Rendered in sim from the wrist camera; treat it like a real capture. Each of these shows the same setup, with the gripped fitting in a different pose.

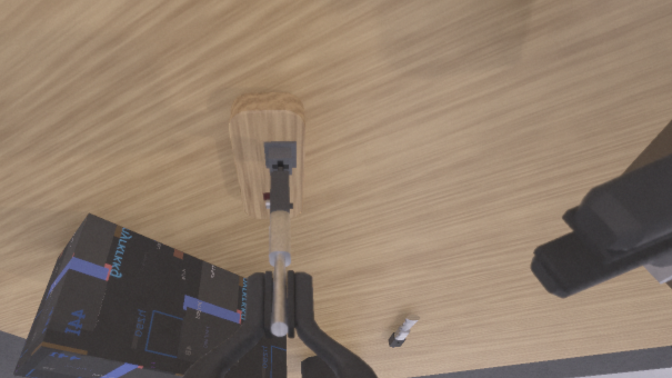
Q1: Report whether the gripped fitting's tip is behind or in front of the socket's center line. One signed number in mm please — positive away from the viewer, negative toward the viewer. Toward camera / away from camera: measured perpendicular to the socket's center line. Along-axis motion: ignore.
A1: 0.0
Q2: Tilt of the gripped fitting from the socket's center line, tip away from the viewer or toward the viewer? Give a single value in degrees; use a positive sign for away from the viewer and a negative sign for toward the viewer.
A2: 0
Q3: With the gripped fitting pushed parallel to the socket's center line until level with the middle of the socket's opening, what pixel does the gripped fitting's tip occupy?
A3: (280, 167)

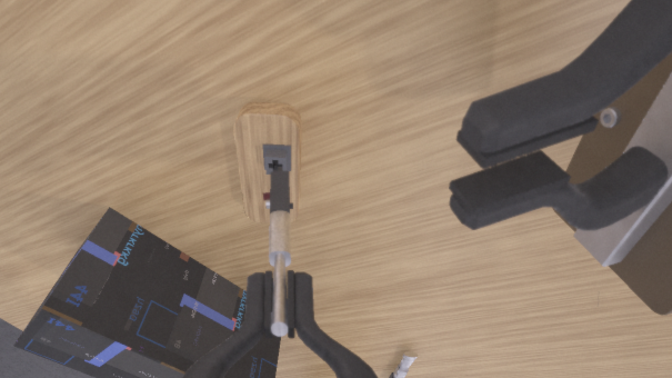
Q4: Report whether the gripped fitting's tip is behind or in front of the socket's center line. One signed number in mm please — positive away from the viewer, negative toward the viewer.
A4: -11.4
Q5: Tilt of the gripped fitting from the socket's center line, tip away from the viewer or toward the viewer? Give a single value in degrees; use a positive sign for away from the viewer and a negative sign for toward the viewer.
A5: -8
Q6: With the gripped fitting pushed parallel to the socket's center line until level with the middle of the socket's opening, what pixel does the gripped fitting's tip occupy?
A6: (285, 147)

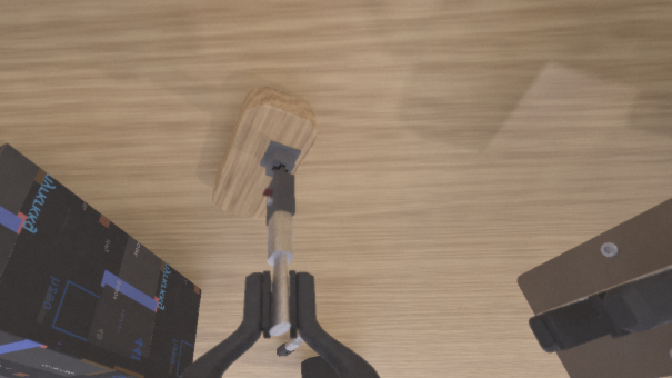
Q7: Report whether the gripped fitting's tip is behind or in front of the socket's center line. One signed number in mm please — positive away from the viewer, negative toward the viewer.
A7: 0.1
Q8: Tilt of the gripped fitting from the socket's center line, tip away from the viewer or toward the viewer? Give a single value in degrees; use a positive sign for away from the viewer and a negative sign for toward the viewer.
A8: 0
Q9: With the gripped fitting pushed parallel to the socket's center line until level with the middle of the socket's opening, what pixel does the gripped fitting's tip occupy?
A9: (280, 170)

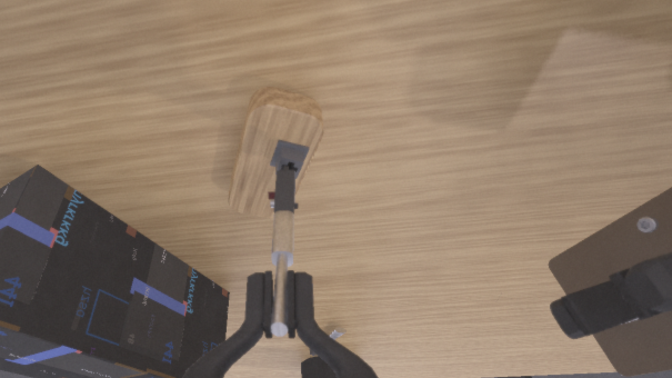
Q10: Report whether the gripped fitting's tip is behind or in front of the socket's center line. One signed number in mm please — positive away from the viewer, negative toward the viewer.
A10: -0.4
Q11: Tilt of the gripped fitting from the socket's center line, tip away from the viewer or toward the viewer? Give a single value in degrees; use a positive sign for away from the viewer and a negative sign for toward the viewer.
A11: -1
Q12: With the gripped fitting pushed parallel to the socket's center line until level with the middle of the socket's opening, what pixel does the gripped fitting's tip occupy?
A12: (286, 167)

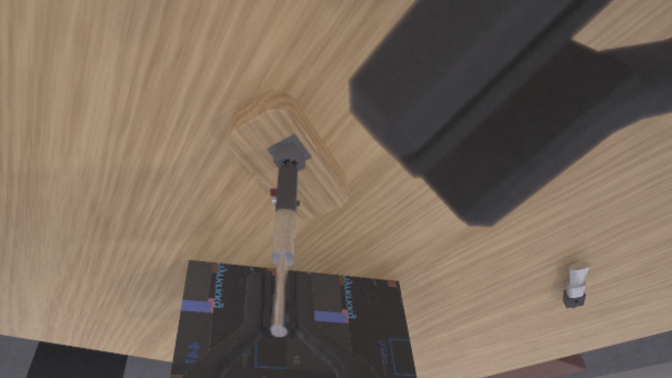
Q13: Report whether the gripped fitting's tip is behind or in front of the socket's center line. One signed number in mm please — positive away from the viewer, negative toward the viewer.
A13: 0.0
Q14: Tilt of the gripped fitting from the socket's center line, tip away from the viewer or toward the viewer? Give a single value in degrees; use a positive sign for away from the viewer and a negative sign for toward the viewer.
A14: -4
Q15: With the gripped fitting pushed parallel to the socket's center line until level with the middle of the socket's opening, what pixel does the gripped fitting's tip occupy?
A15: (289, 165)

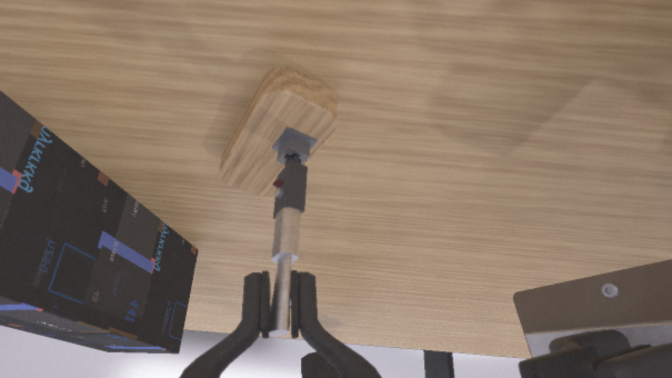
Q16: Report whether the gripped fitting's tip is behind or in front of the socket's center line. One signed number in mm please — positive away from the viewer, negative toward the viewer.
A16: 0.3
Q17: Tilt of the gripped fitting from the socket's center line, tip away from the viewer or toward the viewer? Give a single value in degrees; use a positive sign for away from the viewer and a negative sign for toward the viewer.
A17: 0
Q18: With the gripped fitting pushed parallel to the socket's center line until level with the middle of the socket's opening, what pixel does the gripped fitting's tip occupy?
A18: (293, 159)

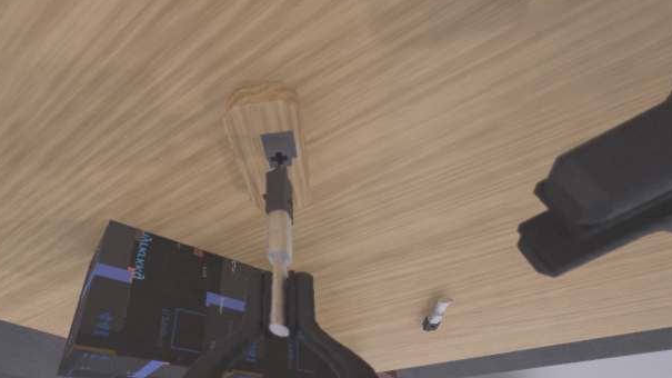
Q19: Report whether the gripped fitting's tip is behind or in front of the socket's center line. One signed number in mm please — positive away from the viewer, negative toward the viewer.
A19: 1.5
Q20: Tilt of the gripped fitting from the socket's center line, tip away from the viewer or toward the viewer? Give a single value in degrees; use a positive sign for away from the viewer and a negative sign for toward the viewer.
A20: 0
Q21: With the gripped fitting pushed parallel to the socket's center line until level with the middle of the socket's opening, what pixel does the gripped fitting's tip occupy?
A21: (279, 161)

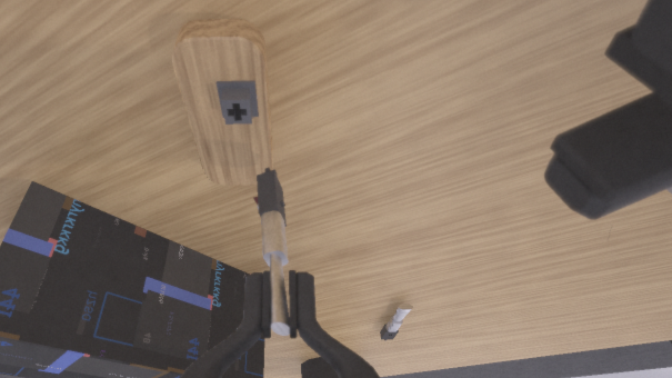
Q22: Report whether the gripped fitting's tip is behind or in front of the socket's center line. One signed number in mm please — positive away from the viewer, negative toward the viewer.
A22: 27.0
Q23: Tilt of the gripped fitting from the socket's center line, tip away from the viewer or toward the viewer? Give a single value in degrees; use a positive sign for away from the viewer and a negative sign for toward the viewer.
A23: 1
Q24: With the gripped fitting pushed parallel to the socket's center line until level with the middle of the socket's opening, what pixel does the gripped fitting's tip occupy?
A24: (269, 172)
